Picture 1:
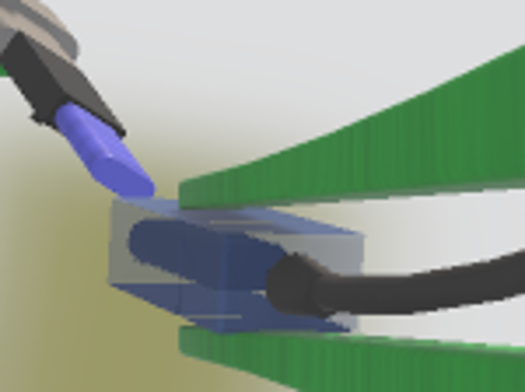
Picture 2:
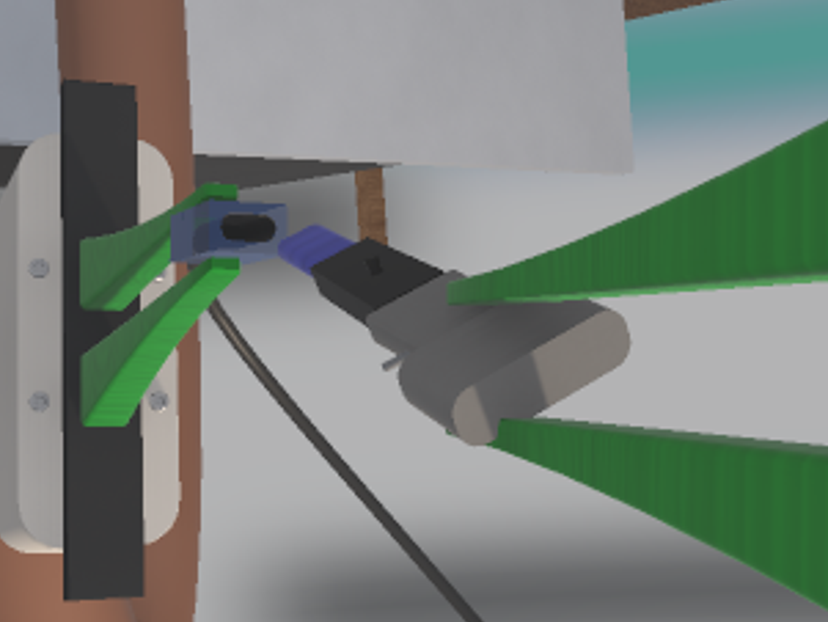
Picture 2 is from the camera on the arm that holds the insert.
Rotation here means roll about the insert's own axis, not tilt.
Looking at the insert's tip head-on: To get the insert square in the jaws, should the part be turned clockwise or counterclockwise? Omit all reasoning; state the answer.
counterclockwise
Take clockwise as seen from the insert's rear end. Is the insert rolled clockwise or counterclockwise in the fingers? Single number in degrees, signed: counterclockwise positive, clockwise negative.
30
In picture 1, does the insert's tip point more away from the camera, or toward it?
toward
